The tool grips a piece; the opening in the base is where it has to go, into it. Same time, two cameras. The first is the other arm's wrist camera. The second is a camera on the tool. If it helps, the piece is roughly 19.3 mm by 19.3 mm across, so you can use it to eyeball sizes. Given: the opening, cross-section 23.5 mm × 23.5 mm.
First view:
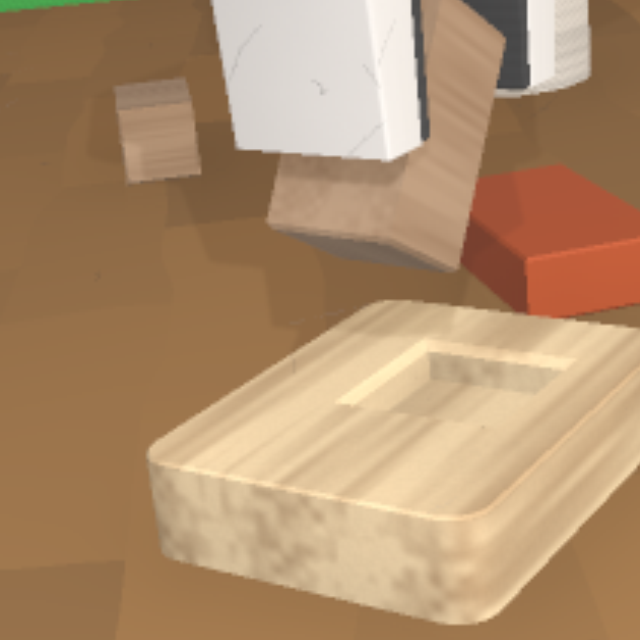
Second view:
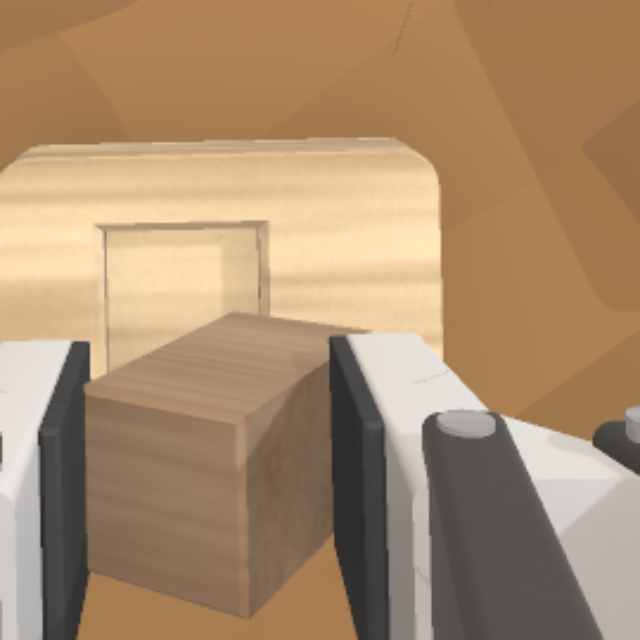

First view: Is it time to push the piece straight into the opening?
Not yet. Tilt the piece's back end 17° left and 26° towards the camera, pivoting on its tip. Move the piece 11.8 mm right and 11.2 mm away from the camera. Then slide it straight in.
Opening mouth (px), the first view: (457, 380)
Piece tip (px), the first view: (362, 251)
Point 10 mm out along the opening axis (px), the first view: (452, 316)
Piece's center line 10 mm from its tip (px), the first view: (378, 179)
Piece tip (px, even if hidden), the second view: (304, 395)
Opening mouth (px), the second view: (182, 310)
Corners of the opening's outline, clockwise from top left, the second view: (102, 233), (259, 230), (263, 387), (106, 390)
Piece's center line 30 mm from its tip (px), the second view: (179, 484)
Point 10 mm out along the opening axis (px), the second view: (181, 330)
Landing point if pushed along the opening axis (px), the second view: (288, 335)
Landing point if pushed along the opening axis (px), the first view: (378, 417)
